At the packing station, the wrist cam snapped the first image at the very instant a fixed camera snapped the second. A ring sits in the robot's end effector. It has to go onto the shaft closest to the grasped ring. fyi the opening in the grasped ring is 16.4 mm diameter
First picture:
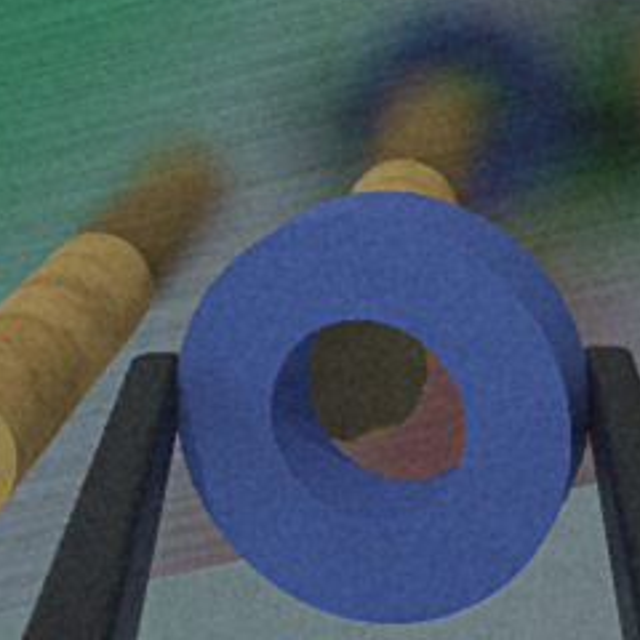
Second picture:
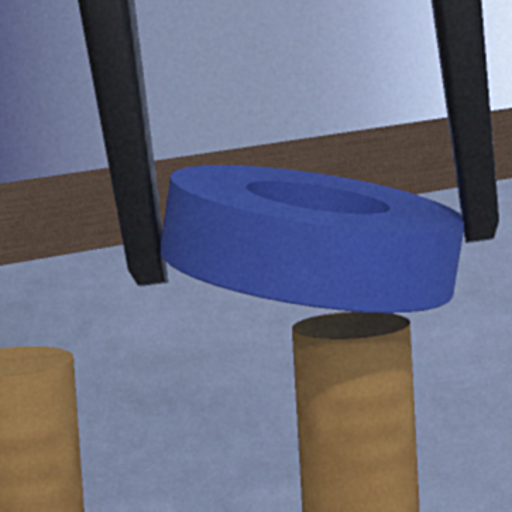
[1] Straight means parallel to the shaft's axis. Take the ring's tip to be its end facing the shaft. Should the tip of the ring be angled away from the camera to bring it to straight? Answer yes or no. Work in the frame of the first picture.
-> yes

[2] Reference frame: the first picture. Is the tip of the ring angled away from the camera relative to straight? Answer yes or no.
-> no

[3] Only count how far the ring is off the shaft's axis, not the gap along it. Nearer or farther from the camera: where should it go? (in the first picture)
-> farther

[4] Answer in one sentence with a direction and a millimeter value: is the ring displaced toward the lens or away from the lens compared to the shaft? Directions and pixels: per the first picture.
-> It is displaced 2 mm toward the lens.

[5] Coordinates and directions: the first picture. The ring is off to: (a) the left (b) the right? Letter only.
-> b

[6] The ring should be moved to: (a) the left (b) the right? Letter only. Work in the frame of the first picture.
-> a

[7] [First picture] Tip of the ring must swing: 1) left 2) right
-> 1

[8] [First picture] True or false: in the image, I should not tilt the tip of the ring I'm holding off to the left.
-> False

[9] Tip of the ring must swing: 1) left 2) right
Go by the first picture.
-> 1
